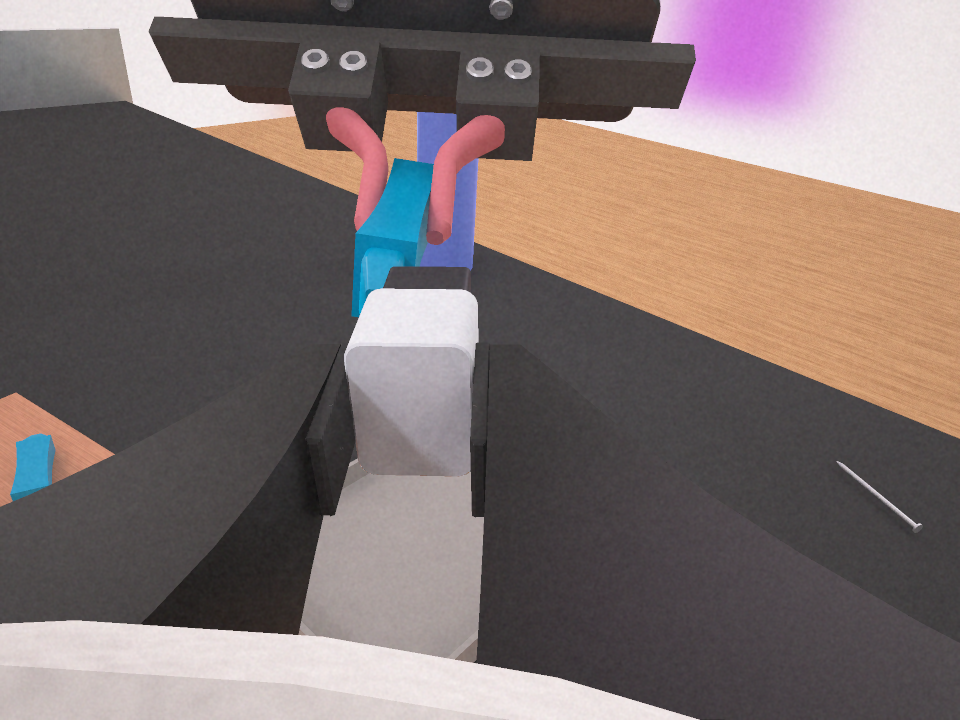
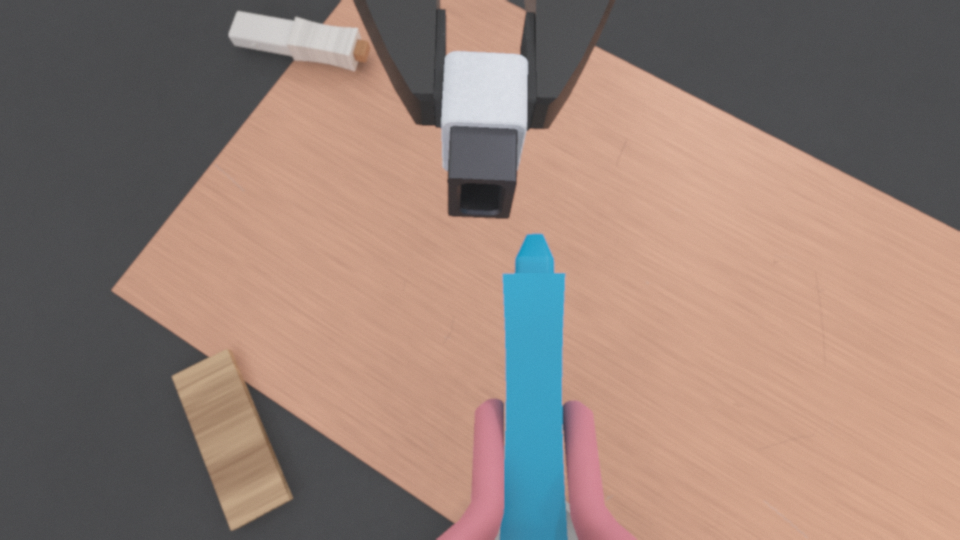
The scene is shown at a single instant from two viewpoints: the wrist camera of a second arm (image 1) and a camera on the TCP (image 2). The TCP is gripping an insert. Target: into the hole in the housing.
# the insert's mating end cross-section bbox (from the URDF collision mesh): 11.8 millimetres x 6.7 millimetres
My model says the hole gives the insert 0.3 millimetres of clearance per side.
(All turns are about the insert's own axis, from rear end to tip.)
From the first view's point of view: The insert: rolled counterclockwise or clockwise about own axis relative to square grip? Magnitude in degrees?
clockwise, 5.8 deg
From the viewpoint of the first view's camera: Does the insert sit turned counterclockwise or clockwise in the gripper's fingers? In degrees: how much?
clockwise, 5.8 deg
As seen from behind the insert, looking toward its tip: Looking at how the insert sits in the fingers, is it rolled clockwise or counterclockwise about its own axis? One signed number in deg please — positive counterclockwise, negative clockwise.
5.8
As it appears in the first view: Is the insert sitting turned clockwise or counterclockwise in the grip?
clockwise
